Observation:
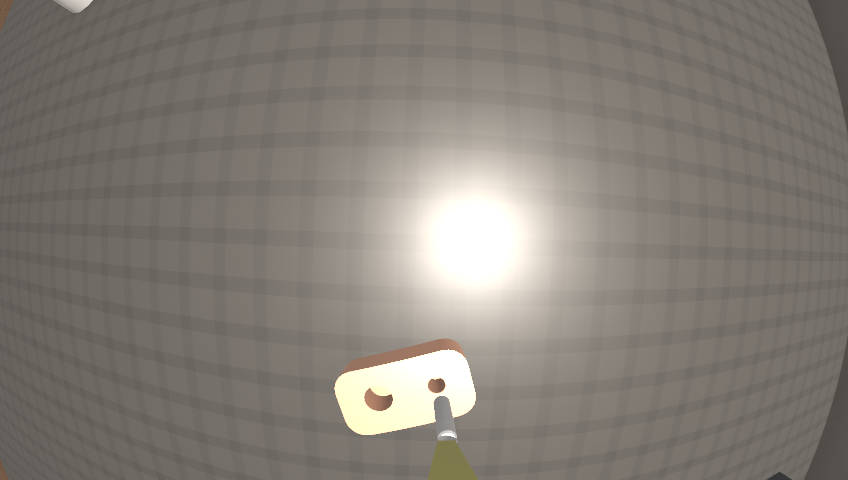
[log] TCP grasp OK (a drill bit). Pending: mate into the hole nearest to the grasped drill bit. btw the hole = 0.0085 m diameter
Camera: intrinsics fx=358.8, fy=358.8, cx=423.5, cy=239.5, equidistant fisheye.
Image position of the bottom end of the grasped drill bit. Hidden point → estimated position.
(441, 402)
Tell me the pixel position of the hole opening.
(436, 385)
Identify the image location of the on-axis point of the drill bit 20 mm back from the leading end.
(444, 422)
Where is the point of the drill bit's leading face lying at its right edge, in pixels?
(447, 401)
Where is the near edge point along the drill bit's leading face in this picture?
(440, 396)
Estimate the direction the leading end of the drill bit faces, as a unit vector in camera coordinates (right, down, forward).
[-0.02, 0.02, 1.00]
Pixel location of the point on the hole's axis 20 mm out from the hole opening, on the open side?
(438, 402)
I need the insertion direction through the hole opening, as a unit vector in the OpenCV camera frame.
[0.00, 0.00, 1.00]
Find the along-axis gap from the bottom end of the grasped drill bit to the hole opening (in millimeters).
15.2
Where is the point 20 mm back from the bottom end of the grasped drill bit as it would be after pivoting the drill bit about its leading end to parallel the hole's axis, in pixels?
(444, 423)
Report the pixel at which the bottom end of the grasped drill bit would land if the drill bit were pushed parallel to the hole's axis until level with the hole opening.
(440, 389)
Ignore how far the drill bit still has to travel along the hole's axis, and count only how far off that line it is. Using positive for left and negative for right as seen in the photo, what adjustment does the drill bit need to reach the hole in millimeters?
+1.5 mm
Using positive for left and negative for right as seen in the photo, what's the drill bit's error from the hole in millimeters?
-1.5 mm
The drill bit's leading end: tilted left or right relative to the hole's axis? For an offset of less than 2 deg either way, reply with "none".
none
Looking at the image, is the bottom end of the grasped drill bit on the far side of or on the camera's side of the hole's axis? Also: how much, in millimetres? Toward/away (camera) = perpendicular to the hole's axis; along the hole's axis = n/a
2.2 mm to the far side
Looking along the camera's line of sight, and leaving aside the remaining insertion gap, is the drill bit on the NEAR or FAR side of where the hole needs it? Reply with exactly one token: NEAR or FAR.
FAR
